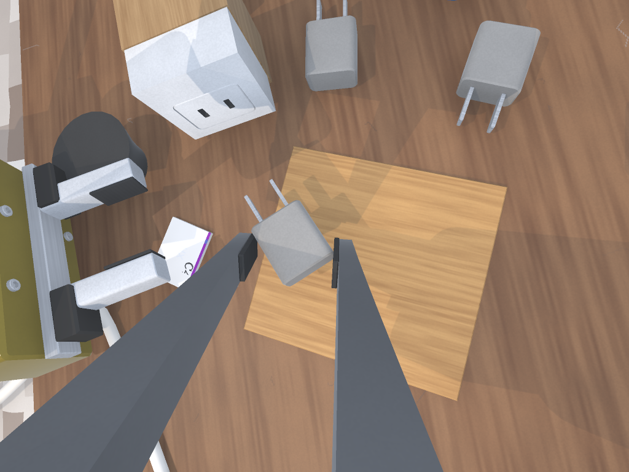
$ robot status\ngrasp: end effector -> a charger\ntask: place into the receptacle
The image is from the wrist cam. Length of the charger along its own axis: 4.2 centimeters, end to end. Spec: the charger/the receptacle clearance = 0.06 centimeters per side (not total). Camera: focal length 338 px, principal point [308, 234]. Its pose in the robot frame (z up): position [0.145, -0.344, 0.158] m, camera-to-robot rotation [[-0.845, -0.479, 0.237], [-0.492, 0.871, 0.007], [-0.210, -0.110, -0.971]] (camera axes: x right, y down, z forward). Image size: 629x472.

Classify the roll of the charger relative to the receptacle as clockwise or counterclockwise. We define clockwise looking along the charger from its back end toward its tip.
Clockwise

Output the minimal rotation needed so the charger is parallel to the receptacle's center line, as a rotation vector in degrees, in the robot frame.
[-1, -1, -19]

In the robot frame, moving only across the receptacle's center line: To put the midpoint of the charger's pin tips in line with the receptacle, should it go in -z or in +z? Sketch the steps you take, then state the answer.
Move right ≈ -10.5 mm, along [-0.68, -0.66, -0.32]
Move away from the camera ≈ 0.6 mm, along [0.23, 0.23, -0.95]
z: -10.5 × -0.32 + 0.6 × -0.95 = 2.8 mm
So: +z

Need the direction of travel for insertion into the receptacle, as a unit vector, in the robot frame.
[0.70, -0.71, 0.00]

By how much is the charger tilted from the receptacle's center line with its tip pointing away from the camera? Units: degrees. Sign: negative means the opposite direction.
8

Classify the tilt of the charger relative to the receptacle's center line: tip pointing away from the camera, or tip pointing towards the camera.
Away

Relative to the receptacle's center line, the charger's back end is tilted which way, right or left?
Right

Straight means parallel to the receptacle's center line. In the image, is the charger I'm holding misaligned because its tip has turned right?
No
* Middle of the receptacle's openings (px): [216, 108]
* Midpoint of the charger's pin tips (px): [259, 189]
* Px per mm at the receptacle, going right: 2.3
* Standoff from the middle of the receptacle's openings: 41.6 mm
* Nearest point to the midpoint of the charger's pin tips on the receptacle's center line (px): [235, 195]
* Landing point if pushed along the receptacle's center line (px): [239, 104]
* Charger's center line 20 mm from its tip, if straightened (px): [269, 233]
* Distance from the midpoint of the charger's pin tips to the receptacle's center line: 10.5 mm
